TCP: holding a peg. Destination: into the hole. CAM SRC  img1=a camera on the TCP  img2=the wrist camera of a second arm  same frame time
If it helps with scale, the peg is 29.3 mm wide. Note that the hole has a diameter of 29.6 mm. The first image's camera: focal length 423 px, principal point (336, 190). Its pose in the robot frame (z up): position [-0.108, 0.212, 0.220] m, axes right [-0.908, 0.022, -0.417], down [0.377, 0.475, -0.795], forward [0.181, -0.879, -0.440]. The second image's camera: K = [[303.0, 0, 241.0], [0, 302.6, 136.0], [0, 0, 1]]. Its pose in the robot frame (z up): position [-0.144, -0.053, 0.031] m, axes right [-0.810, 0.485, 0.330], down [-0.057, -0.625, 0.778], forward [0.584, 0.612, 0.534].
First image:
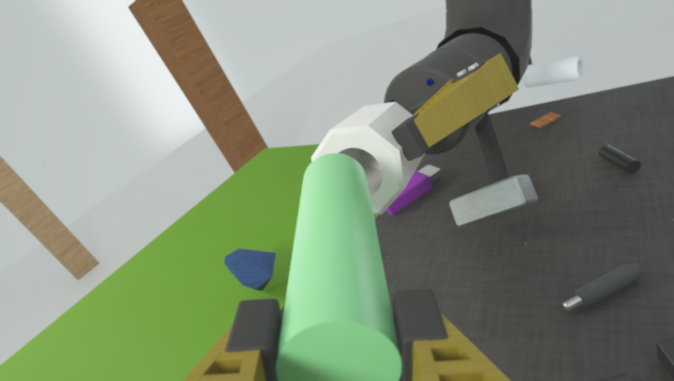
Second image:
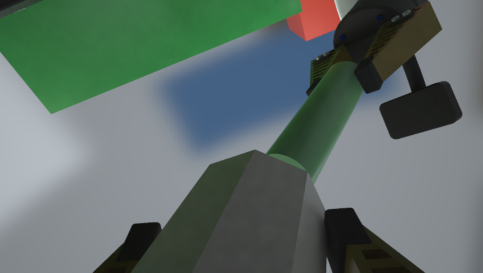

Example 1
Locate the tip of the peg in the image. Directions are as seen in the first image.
(335, 182)

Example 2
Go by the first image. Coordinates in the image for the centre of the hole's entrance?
(355, 174)

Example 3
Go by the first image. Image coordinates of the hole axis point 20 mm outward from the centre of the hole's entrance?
(342, 188)

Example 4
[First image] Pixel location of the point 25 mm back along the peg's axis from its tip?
(335, 208)

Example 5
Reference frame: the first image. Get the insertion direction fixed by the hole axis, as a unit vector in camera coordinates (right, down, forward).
[0.35, -0.38, 0.86]

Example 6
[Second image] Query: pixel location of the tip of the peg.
(284, 176)

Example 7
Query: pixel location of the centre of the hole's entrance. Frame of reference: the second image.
(260, 204)

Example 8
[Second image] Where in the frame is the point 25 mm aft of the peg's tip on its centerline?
(303, 146)

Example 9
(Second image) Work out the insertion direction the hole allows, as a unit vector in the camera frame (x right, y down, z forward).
[-0.27, 0.42, -0.87]

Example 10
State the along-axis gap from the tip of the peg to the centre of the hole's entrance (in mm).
33

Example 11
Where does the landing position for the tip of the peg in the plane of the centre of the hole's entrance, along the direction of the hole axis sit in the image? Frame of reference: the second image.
(273, 217)

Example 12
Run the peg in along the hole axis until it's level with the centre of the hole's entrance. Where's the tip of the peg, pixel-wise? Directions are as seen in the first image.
(357, 160)

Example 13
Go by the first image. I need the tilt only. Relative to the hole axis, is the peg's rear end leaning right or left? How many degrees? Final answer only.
21° right

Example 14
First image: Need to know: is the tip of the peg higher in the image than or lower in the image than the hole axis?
higher

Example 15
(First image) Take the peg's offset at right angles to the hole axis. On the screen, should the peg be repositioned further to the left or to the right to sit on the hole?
It should be repositioned further to the left.

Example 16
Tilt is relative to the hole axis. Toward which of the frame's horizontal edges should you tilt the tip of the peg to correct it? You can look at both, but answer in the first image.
Toward the bottom edge

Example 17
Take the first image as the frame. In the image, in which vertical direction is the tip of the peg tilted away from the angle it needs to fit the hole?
Up

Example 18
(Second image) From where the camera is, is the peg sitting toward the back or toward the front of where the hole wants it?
back
